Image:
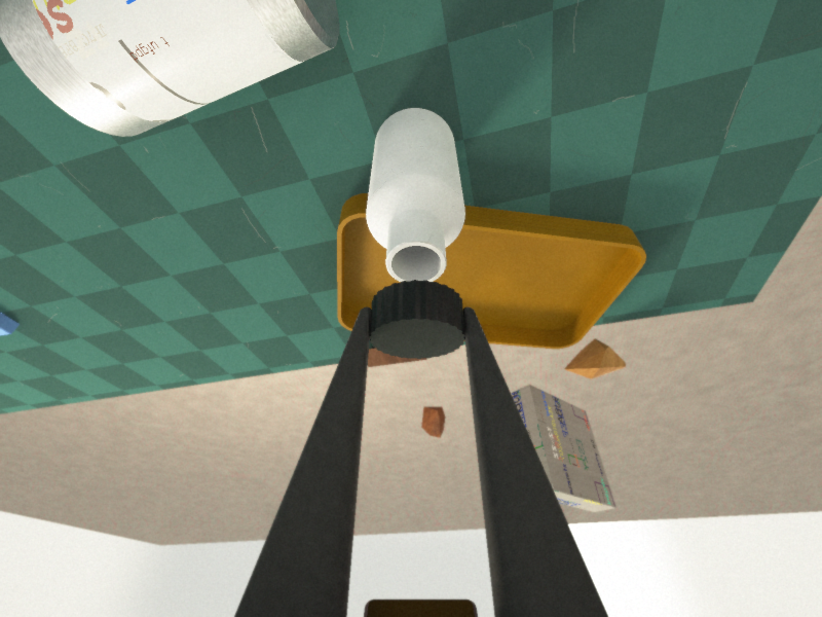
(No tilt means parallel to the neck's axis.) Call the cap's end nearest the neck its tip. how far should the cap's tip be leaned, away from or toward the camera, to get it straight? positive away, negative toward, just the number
+11°

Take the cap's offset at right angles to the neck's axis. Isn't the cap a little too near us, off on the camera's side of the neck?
Yes

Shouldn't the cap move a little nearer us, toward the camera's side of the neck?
No

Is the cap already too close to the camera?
Yes
